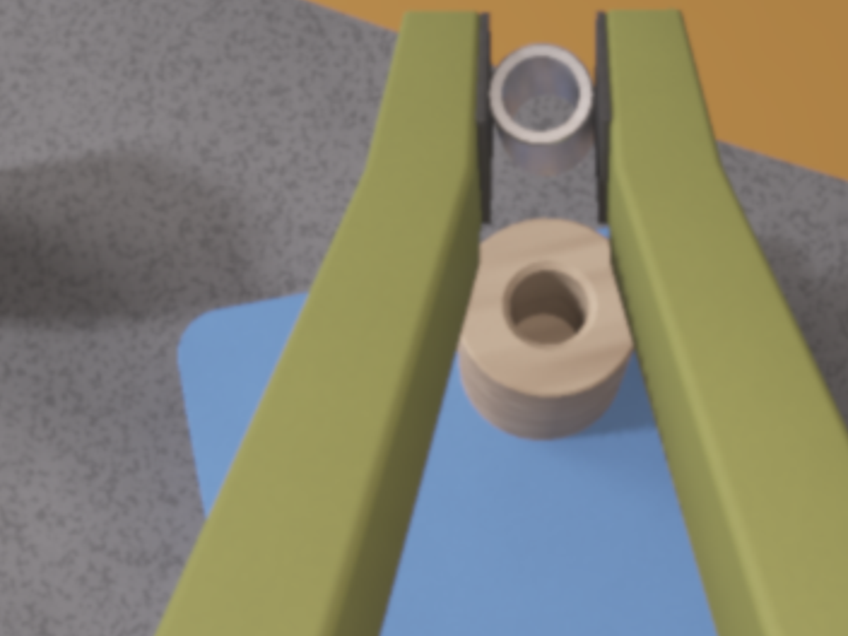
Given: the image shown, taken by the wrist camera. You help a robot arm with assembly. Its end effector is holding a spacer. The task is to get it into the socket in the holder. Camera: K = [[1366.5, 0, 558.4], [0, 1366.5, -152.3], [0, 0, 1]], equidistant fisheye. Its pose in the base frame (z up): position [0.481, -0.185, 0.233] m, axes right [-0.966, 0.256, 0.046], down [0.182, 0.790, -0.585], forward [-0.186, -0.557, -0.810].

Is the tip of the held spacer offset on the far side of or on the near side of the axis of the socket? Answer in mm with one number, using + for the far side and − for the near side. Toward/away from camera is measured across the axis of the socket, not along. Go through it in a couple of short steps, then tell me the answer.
Tip at [547, 129], socket at [549, 304]
Gap along the axis ≈ 45.1 mm
Pushed straight in, it lands at [534, 260]
Its miss has a component of 42.1 px to the far side
Scale that way ≈ 6.84 px/mm
Offset = 42.1 / 6.84 = 6.2 mm
So: 6.2

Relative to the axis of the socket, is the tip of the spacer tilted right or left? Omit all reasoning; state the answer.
right

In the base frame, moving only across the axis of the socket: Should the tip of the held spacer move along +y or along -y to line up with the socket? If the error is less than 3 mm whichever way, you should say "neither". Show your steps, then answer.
Move right ≈ 2.7 mm, along [-0.94, 0.35, 0.00]
Move to the far side ≈ -6.2 mm, along [-0.35, -0.94, 0.00]
y: 2.7 × 0.35 + -6.2 × -0.94 = 6.8 mm
So: +y

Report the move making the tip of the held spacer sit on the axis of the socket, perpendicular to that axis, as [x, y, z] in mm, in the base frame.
[-0.3, 6.7, 0.0]

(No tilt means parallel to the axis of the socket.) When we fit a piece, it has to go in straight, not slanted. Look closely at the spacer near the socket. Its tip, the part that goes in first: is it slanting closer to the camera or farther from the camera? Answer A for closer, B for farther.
B

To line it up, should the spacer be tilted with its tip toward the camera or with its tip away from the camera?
Tilt it 12° with its tip toward the camera.

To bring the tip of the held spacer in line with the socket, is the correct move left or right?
right

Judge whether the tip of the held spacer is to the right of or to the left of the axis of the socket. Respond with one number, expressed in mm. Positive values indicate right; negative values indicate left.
-2.7

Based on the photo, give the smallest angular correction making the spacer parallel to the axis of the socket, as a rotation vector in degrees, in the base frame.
[10, -7, 0]

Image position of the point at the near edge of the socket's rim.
[545, 342]

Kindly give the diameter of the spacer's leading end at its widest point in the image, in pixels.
95 px

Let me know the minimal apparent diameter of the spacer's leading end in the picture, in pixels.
92 px

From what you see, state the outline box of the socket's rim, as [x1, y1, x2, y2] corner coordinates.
[509, 267, 589, 342]

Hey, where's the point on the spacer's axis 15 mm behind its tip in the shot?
[541, 97]

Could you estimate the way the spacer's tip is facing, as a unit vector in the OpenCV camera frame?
[0.03, 0.41, 0.91]

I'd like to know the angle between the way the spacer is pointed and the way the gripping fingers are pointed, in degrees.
59°

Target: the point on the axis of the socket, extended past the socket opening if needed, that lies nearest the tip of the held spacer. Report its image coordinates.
[566, 184]
